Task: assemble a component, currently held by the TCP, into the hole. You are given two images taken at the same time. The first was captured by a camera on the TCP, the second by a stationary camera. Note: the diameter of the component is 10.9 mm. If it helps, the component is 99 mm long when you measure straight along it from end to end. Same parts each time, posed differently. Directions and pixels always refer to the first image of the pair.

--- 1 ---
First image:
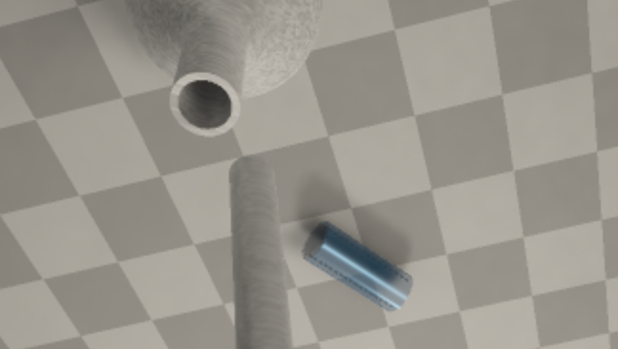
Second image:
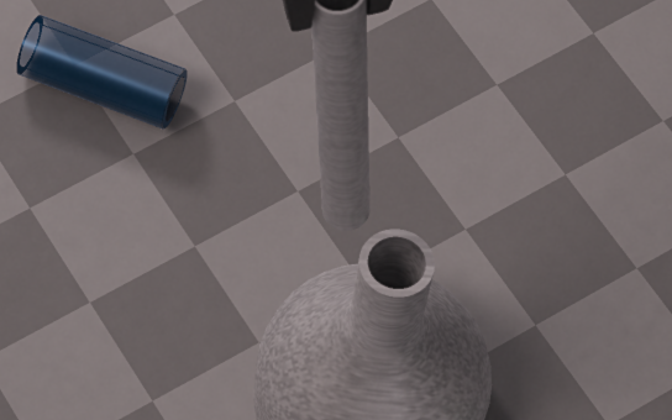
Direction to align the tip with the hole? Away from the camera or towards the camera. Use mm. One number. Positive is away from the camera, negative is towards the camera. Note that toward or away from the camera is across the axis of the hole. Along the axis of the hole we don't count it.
-2
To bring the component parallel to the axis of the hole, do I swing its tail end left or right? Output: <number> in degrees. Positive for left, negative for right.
5.1
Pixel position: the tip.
[251, 174]
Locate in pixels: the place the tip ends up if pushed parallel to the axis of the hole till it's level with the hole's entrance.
[256, 122]
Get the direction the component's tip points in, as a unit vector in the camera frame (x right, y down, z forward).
[-0.17, -0.69, 0.70]
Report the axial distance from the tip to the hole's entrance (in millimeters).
26 mm

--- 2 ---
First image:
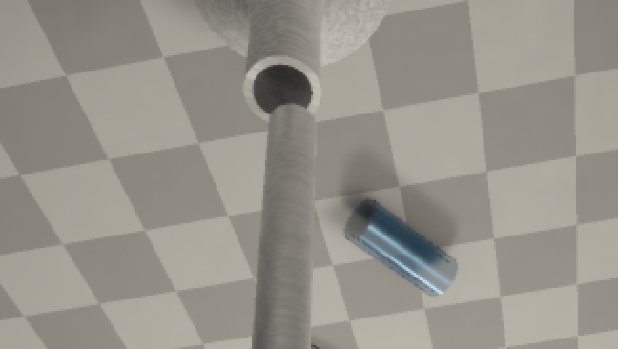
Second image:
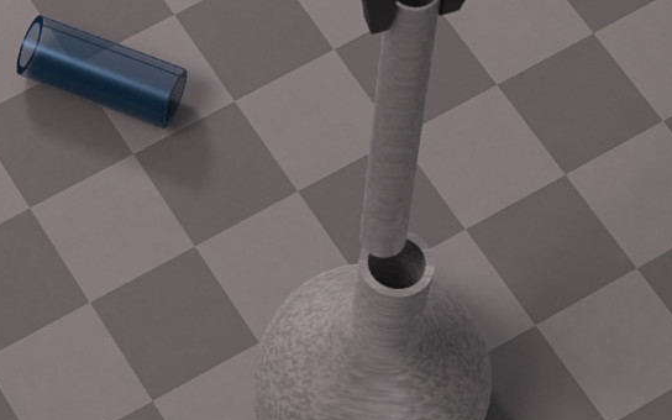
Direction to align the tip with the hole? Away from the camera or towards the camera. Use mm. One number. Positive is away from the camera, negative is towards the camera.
-5
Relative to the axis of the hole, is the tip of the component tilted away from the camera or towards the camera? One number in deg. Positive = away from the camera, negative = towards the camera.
-4.7
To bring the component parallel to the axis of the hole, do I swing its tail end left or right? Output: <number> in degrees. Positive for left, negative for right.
-0.2
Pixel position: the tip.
[292, 123]
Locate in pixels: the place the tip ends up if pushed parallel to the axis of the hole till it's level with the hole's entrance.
[292, 110]
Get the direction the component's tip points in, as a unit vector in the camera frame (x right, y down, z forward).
[-0.05, -0.80, 0.60]
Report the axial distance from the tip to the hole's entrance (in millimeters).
6 mm

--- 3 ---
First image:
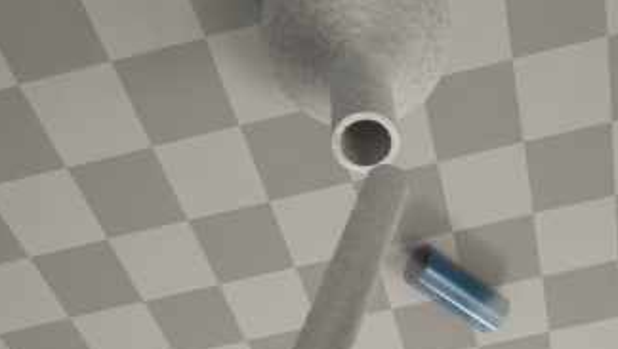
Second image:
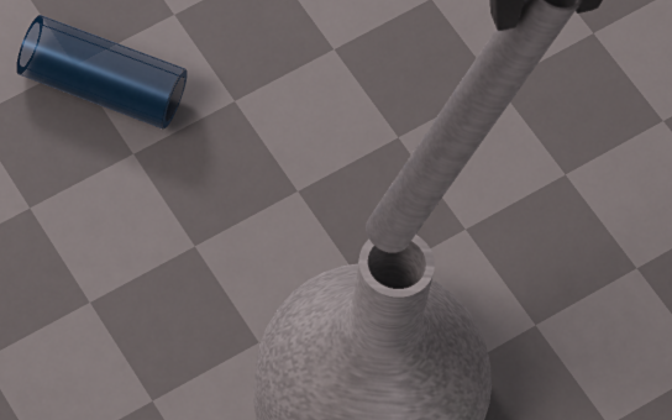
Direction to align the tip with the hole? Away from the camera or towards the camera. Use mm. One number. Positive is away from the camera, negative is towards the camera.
1
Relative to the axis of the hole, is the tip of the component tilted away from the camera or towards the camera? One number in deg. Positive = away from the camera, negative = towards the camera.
2.0
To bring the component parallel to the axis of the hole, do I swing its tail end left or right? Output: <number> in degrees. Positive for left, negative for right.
-15.1
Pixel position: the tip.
[387, 183]
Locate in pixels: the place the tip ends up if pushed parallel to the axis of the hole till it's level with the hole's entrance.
[382, 139]
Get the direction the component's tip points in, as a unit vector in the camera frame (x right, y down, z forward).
[0.19, -0.67, 0.72]
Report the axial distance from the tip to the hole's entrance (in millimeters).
21 mm

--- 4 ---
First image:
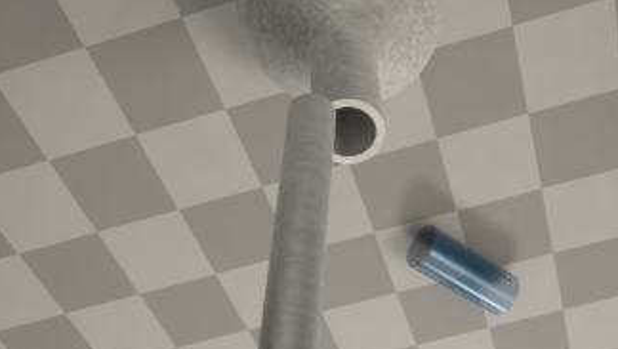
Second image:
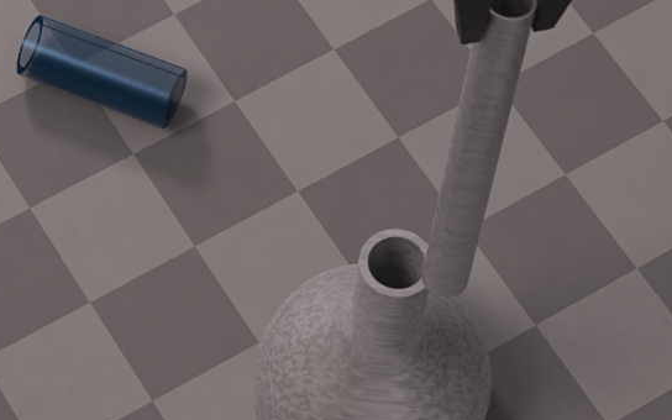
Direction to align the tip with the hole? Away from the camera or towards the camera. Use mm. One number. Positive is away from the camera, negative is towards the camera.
9
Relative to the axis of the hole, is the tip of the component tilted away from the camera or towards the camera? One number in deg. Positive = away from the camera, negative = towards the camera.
-8.7
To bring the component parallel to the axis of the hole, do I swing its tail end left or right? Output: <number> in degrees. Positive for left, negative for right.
-4.3
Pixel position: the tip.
[312, 112]
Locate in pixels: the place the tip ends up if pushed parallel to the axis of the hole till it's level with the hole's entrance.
[312, 98]
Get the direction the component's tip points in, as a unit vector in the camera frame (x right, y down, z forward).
[0.00, -0.82, 0.57]
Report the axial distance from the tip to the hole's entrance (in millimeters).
7 mm
